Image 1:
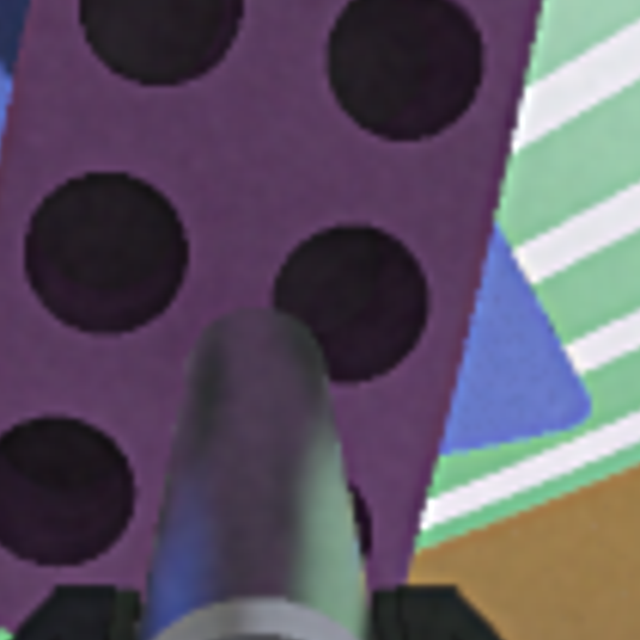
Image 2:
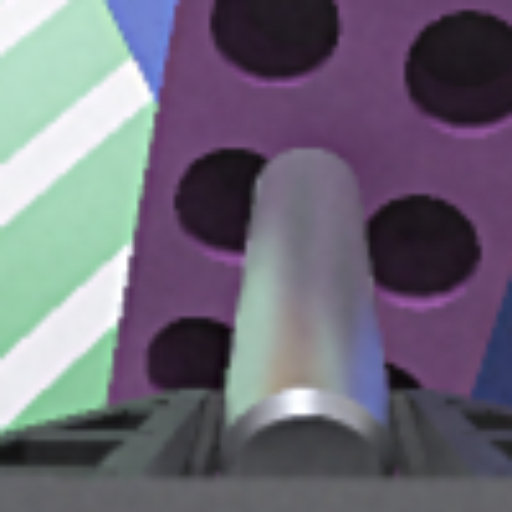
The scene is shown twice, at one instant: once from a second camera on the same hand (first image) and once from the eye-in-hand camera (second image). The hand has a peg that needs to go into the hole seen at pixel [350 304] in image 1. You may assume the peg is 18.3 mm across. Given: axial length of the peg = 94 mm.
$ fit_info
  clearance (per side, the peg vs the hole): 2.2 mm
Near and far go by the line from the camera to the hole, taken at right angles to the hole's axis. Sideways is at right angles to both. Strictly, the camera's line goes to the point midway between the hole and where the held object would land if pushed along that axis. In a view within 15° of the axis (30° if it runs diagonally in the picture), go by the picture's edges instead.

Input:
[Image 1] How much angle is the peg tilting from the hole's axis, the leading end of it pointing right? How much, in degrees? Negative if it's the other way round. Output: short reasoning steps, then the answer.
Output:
Leading end at [255, 371]
50 mm back along its center line: [255, 506]
If it were straight, that would be at [310, 488]
The difference has a component of 54.5 px left
At about 10.25 px/mm, that's 54.5 / 10.25 = 5.3 mm
Its tail end leans asin(5.3 / 50) = 6° that way, so its leading end points right
Answer: +6
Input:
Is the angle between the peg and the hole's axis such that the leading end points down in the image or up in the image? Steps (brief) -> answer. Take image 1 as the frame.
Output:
Leading end at [255, 371]
50 mm back along its center line: [255, 506]
If it were straight, that would be at [310, 488]
The difference has a component of 16.6 px down in the image
At about 9.74 px/mm, that's 16.6 / 9.74 = 1.7 mm
Its tail end leans asin(1.7 / 50) = 2° that way, so its leading end points up in the image
Answer: up
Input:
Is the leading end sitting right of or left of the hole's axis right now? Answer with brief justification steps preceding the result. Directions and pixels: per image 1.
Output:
Leading end at [255, 371], hole at [350, 304]
Gap along the axis ≈ 11.3 mm
Pushed straight in, it lands at [247, 353]
Its miss has a component of 103.3 px left
Scale that way ≈ 7.1 px/mm
Offset = 103.3 / 7.1 = 14.5 mm
Answer: left
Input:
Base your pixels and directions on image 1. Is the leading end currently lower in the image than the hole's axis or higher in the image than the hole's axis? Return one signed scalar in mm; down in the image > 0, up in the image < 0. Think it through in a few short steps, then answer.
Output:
Leading end at [255, 371], hole at [350, 304]
Gap along the axis ≈ 11.3 mm
Pushed straight in, it lands at [247, 353]
Its miss has a component of 45.5 px down in the image
Scale that way ≈ 7.05 px/mm
Offset = 45.5 / 7.05 = 6.5 mm
Answer: +6.5
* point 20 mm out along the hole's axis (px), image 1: [378, 333]
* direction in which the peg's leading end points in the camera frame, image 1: [0.00, -0.05, 1.00]
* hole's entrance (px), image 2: [235, 206]
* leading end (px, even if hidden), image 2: [307, 196]
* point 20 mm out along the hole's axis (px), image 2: [215, 246]
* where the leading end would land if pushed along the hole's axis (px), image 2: [313, 176]
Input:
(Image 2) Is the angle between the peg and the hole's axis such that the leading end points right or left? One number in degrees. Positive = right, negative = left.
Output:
-5
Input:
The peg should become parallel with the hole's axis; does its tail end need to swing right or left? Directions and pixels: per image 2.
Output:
left
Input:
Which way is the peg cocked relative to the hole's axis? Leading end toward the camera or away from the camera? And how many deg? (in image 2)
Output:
away, 4 deg
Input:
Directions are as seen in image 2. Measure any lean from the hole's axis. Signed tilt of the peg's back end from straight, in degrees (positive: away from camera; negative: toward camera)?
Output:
-4°
